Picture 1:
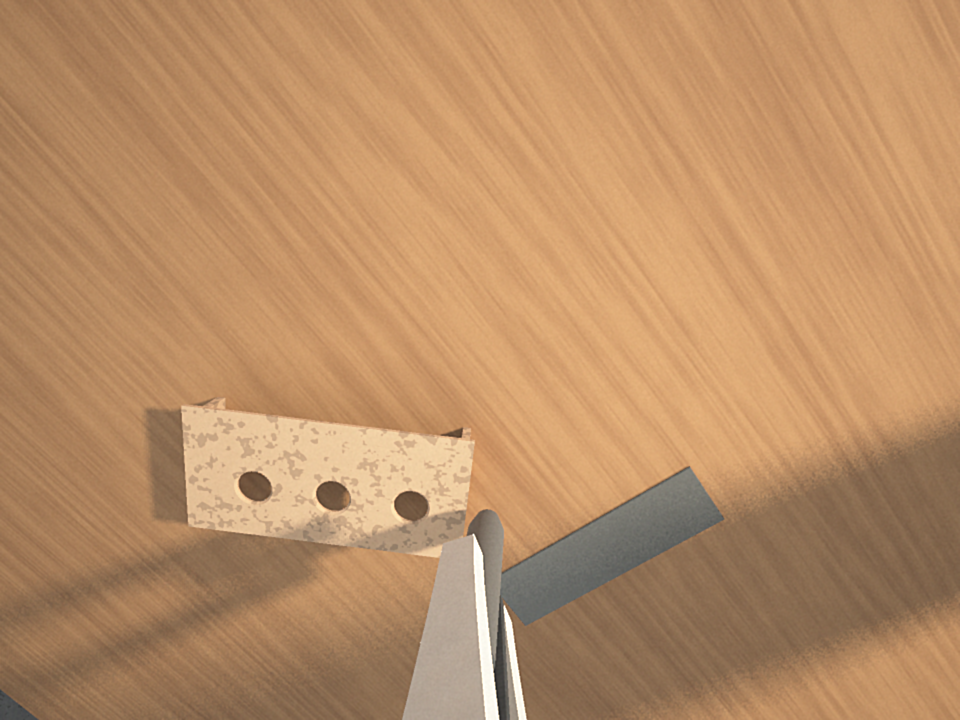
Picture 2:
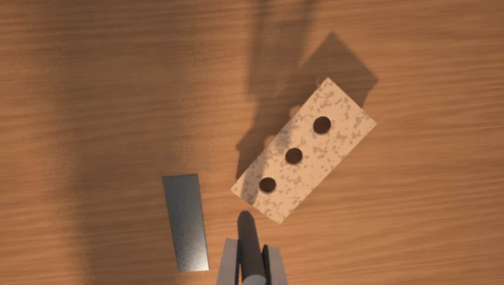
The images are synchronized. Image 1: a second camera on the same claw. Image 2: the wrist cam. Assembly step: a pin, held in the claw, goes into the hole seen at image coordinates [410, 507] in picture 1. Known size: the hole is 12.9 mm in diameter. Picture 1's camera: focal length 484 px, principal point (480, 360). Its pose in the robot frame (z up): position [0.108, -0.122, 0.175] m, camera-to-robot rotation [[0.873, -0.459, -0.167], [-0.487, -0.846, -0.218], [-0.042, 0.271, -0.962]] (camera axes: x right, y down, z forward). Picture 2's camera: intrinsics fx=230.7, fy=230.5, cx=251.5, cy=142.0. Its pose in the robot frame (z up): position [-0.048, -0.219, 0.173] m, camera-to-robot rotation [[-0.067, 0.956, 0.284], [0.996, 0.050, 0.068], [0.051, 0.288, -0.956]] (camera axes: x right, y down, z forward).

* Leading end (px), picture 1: (487, 519)
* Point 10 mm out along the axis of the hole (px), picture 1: (405, 523)
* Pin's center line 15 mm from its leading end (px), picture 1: (484, 545)
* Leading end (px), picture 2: (244, 215)
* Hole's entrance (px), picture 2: (267, 185)
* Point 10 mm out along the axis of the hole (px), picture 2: (269, 192)
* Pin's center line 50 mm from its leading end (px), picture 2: (252, 267)
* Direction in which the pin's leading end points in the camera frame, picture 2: [-0.11, -0.27, 0.96]
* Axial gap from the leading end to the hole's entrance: 3.4 mm
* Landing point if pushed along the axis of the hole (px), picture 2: (244, 212)
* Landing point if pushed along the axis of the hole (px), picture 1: (487, 514)

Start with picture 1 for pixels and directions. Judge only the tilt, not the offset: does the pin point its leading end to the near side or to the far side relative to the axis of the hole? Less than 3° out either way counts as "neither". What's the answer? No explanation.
neither

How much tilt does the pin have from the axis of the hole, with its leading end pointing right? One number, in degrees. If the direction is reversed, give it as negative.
3

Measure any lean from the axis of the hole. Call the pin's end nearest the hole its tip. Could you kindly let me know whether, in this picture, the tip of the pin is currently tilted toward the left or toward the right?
The tip is tilted toward the right.
